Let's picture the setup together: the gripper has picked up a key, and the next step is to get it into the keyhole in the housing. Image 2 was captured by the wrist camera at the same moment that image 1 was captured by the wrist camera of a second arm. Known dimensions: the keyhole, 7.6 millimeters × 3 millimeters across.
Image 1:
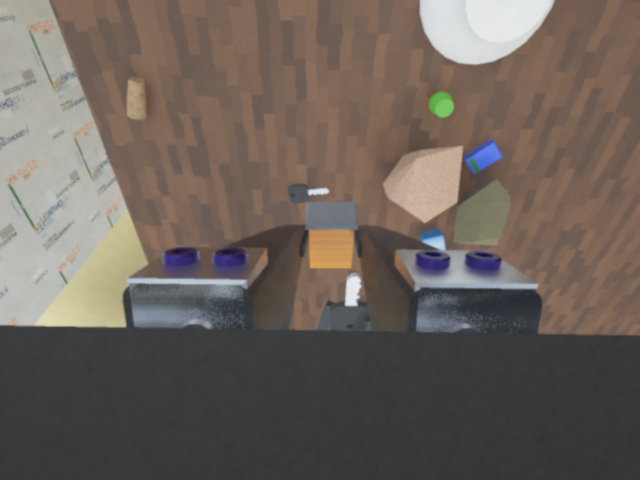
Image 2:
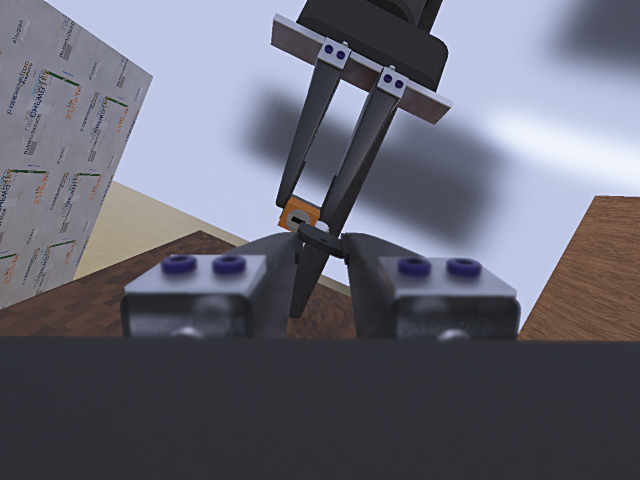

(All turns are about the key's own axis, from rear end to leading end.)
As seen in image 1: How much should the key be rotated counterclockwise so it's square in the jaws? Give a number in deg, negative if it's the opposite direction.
-25
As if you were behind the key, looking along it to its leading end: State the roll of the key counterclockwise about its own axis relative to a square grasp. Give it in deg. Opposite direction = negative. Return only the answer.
-25
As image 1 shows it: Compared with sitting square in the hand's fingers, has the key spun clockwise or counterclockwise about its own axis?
Counterclockwise
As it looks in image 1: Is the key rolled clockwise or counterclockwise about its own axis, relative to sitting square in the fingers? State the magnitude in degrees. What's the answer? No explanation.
Counterclockwise, 25 deg
